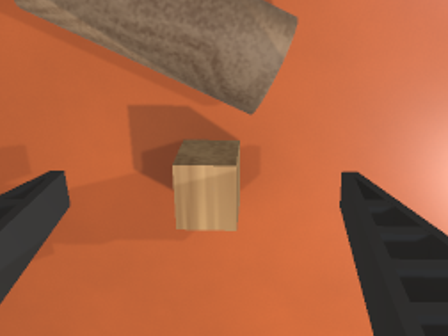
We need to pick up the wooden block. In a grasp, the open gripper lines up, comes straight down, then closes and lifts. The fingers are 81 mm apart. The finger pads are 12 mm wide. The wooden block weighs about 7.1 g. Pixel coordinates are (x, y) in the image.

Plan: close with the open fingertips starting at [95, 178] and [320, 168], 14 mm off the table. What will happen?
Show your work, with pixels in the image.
Way in: clear.
The fingers overlap it by 7 mm from their tips.
Width at the pads: 21 mm
Once gripped, the pads press on it head-on.
Weight: about 7.1 g
Center of mass: [209, 183], 6 mm horizontally from the middle of where it's gripped
The pads can hold that.
Answer: It's held firmly, and lifts cleanly.
